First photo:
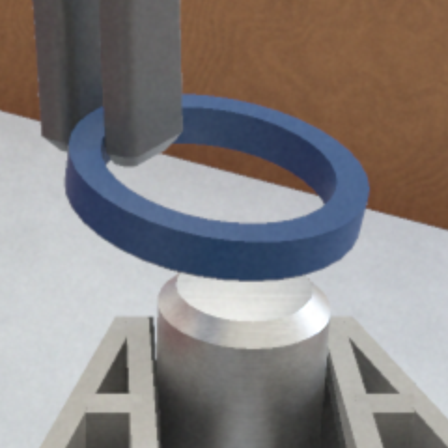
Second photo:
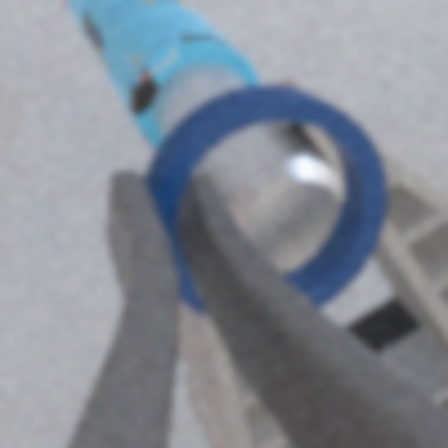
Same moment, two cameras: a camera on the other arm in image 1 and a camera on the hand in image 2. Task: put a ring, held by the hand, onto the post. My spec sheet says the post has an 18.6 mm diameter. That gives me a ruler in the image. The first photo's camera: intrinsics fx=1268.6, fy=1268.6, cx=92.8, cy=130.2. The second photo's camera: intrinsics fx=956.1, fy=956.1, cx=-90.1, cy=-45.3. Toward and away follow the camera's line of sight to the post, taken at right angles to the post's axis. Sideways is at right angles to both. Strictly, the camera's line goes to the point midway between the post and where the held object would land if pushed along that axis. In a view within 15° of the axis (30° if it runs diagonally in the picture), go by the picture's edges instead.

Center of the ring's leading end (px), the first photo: (211, 199)
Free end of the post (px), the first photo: (244, 286)
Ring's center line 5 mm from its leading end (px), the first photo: (218, 160)
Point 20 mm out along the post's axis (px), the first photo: (253, 113)
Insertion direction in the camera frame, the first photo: [0.00, 0.92, 0.38]
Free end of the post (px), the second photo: (295, 223)
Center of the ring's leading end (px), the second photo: (253, 198)
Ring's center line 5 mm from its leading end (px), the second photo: (271, 214)
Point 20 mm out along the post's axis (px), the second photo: (355, 298)
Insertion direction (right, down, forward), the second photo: [0.01, -0.20, 0.98]
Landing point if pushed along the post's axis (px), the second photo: (241, 181)
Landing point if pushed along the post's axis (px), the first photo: (209, 242)
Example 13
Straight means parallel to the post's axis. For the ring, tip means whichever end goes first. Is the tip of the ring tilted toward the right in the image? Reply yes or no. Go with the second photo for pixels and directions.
no
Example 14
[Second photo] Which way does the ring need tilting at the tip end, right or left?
Right
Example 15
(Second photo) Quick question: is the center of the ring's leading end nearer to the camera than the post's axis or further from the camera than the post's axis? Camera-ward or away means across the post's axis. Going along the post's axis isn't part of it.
Nearer
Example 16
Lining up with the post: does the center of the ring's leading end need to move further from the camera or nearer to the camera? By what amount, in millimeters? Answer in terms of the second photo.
Further, 10 mm
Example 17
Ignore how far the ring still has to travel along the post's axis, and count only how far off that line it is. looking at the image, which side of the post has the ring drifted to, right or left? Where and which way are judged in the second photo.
left
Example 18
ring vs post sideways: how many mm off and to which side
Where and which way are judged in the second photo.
2 mm, left
